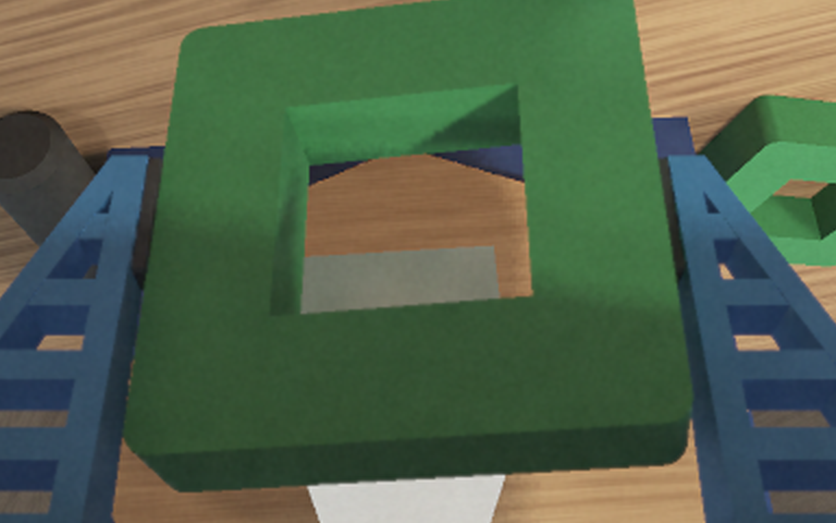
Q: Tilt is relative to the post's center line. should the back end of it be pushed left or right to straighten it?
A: right

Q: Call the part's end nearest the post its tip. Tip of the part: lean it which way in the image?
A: Left

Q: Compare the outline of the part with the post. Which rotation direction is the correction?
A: Counterclockwise

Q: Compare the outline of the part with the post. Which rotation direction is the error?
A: Clockwise

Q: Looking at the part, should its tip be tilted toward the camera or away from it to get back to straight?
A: away

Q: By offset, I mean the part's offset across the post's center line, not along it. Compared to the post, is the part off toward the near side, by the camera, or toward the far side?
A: Toward the far side, 6 mm.

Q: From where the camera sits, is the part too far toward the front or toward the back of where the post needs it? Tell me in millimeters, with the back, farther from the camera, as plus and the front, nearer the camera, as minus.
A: +6 mm

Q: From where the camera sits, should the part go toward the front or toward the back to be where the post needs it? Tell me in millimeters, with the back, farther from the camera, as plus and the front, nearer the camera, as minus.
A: -6 mm

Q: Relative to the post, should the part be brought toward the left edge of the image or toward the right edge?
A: It should be brought toward the left edge.
